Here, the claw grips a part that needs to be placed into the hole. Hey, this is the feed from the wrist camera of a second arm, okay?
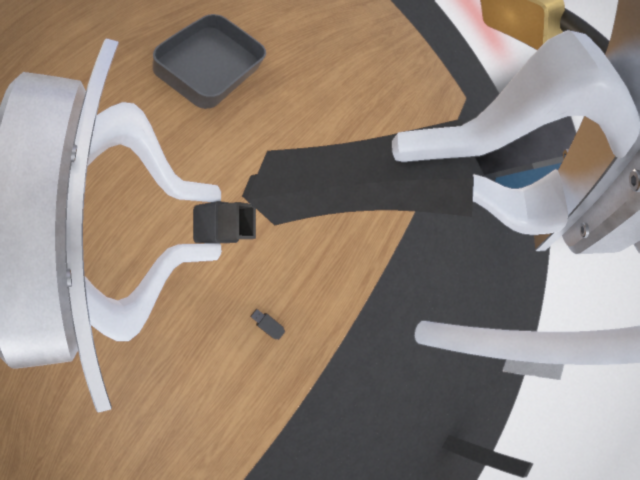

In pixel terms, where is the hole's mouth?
(246, 221)
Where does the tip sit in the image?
(251, 191)
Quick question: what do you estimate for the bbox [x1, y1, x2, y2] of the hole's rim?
[238, 205, 253, 235]
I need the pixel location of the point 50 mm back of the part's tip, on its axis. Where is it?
(377, 173)
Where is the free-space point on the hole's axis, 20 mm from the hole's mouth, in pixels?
(288, 217)
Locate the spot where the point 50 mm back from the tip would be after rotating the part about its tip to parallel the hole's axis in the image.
(377, 174)
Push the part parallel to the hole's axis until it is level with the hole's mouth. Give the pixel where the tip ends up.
(245, 191)
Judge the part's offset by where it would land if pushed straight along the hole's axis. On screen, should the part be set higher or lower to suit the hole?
lower
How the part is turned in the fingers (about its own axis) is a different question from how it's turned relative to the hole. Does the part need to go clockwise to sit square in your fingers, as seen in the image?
No
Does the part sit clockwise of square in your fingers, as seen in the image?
Yes
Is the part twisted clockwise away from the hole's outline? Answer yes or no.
Yes
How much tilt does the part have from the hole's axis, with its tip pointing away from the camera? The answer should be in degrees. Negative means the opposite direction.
1
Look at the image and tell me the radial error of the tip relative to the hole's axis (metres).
0.012 m
